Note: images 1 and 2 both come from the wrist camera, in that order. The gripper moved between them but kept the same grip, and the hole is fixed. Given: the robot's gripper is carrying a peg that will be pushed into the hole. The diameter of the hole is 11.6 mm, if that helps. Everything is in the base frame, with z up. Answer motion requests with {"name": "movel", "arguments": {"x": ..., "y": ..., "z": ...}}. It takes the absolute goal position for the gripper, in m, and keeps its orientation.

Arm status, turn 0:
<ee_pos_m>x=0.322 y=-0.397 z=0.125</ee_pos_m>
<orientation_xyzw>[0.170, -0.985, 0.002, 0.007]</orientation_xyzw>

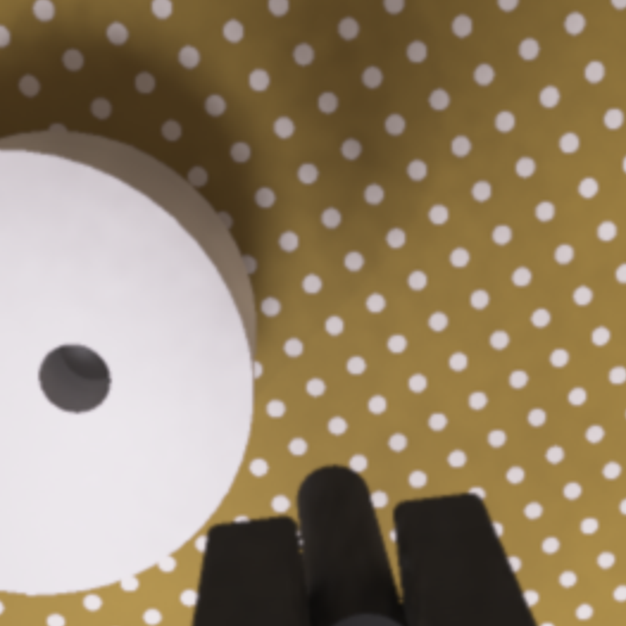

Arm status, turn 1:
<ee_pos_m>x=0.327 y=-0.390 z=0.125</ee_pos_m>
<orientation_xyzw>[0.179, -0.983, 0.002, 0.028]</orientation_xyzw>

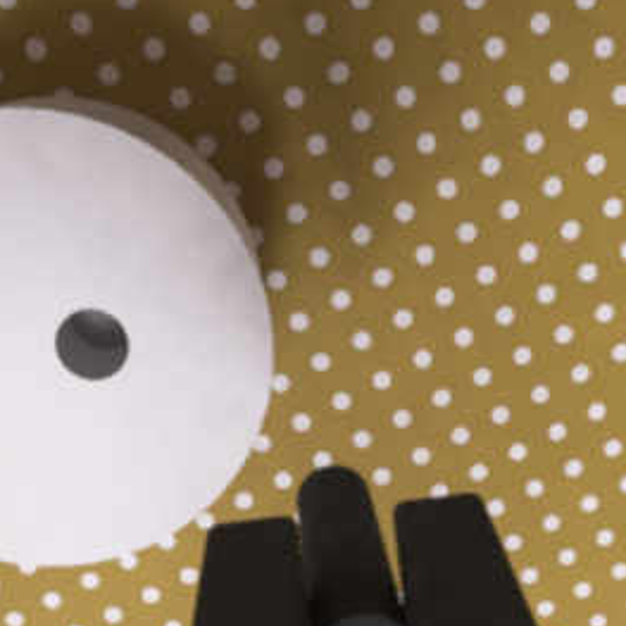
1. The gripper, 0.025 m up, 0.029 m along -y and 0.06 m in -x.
{"name": "movel", "arguments": {"x": 0.267, "y": -0.419, "z": 0.150}}
